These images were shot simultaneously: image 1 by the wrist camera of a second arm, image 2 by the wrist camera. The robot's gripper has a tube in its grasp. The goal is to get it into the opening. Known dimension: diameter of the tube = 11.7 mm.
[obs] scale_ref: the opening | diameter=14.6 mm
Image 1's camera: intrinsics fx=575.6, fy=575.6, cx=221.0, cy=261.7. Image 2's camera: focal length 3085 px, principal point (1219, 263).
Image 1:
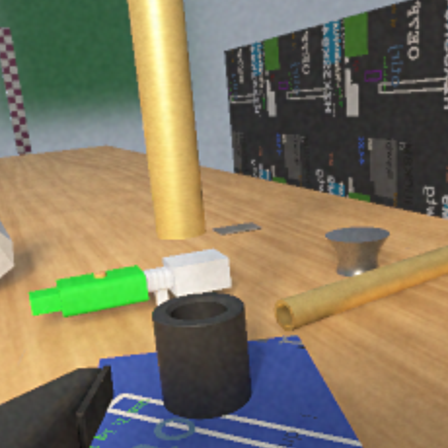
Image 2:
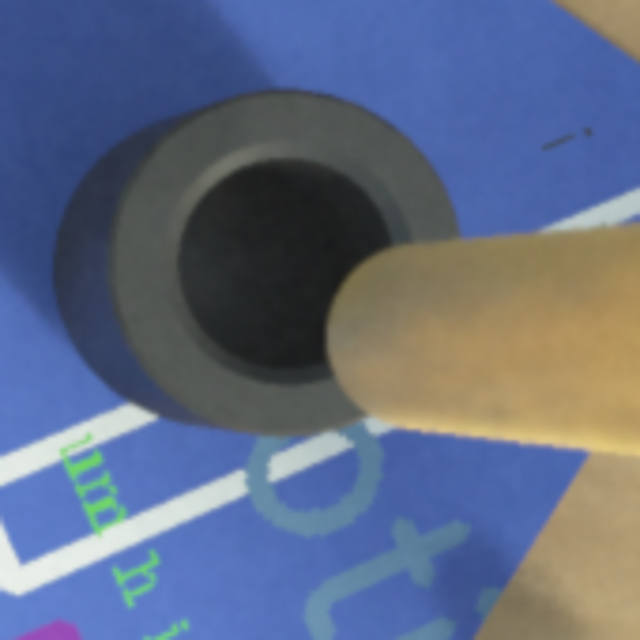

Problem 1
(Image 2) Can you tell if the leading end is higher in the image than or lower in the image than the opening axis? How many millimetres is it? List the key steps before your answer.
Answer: Leading end at (421, 336), opening at (291, 263)
Gap along the axis ≈ 21.0 mm
Pushed straight in, it lands at (344, 335)
Its miss has a component of 72.5 px toward the bottom of the picture
Scale that way ≈ 14.58 px/mm
Offset = 72.5 / 14.58 = 5.0 mm
=> 5.0 mm lower
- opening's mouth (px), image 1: (198, 307)
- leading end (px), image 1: (181, 233)
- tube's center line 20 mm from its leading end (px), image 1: (172, 147)
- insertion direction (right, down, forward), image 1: [0.09, 0.96, 0.28]
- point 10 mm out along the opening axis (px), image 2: (323, 260)
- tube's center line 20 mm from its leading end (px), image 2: (509, 337)
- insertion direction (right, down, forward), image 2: [-0.48, 0.02, 0.88]
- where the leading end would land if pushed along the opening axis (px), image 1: (190, 316)

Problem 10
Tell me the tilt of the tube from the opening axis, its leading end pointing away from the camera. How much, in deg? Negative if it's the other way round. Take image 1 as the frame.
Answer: 0

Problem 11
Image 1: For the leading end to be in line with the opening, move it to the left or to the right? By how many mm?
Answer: 2.1 mm right

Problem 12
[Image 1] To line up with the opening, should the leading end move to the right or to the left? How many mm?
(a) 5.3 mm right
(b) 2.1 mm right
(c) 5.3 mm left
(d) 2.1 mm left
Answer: b
